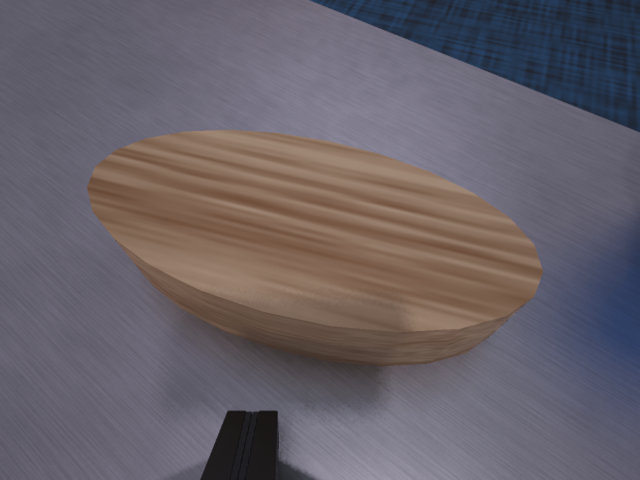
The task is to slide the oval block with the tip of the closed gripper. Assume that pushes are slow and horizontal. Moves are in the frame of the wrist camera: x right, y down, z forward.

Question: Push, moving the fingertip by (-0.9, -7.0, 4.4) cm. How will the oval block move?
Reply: It slides, and turns clockwise by about 35° (seen from above).

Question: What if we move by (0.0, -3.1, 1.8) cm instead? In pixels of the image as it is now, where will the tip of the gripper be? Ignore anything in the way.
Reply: (261, 313)
